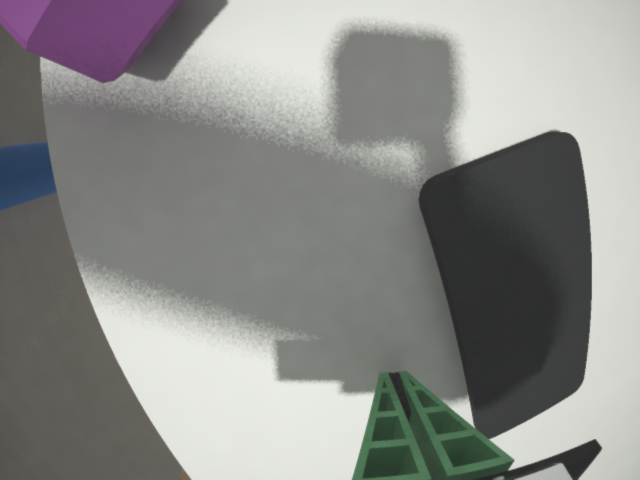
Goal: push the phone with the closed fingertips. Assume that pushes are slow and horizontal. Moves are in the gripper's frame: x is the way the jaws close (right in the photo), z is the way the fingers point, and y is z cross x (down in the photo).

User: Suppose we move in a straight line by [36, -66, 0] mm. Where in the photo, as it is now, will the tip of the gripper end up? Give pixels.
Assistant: [495, 237]

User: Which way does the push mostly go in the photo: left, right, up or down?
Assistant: up

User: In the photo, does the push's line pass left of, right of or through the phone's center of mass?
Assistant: Left of it

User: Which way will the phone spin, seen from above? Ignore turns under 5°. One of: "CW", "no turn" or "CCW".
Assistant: CW
